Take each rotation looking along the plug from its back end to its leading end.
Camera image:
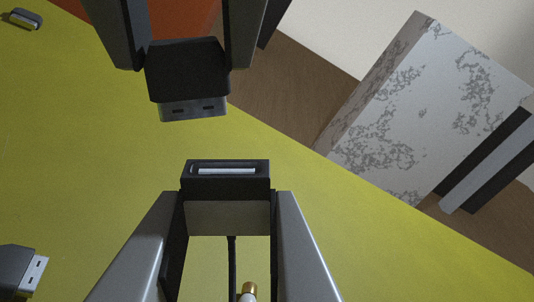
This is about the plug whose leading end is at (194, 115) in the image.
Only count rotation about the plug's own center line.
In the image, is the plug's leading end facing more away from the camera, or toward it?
away

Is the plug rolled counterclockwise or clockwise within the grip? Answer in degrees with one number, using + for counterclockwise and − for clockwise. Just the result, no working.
13

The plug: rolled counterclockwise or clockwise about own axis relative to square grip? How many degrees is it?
counterclockwise, 13°
